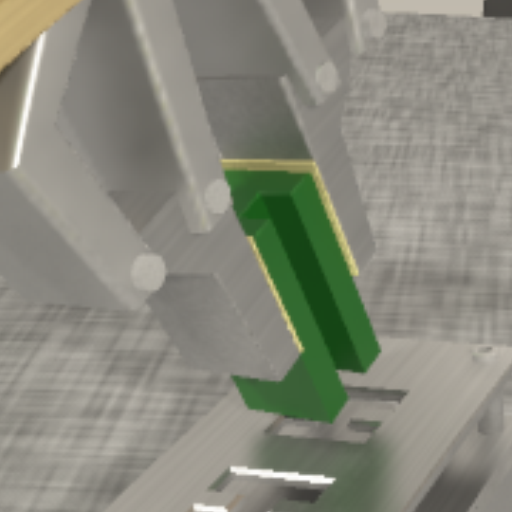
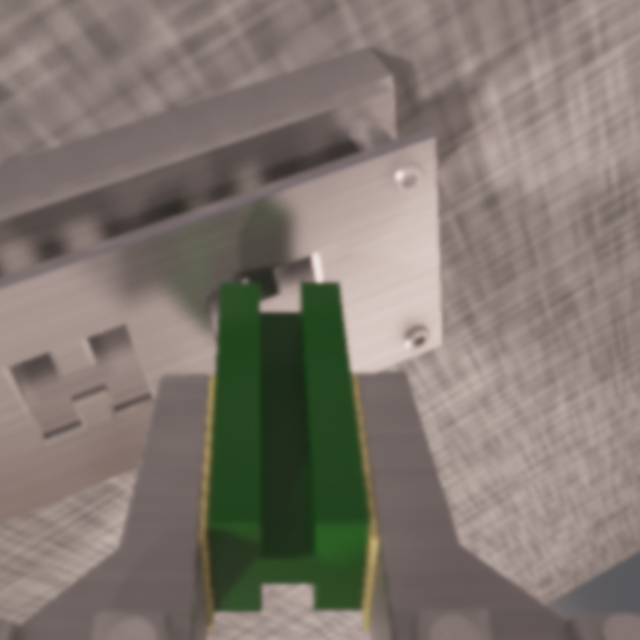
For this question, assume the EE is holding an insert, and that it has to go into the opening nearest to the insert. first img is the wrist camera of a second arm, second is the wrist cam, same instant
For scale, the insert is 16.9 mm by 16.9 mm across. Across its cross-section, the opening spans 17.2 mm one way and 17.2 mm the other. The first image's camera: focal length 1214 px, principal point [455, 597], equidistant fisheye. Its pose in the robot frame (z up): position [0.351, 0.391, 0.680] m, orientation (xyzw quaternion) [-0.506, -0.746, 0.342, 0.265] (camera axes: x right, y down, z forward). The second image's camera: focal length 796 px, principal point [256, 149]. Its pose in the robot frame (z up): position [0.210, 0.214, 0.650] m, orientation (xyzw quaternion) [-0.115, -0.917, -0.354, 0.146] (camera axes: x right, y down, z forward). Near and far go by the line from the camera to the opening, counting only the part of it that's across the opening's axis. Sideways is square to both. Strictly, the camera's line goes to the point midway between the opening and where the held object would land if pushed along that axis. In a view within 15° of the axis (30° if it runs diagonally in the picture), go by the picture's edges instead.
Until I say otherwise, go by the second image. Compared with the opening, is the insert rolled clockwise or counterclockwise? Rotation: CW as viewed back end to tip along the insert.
clockwise
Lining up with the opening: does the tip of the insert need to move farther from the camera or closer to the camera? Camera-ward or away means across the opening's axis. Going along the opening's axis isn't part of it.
farther
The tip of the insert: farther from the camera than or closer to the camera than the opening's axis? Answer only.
closer
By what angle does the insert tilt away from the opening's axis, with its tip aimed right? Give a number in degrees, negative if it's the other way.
18
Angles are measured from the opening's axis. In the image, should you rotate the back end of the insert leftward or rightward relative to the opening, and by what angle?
Rightward, 18°
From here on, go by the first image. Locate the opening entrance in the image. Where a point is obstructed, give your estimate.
[337, 411]
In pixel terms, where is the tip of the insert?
[315, 380]
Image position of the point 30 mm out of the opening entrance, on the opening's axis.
[312, 240]
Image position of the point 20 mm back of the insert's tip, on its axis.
[273, 289]
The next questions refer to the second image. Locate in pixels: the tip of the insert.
[280, 324]
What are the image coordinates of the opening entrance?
[269, 316]
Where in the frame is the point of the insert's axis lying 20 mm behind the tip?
[283, 439]
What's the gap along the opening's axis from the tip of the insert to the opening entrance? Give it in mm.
5.3 mm
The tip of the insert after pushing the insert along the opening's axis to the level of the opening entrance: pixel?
[267, 300]
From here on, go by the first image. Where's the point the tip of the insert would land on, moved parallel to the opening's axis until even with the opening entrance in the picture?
[319, 409]
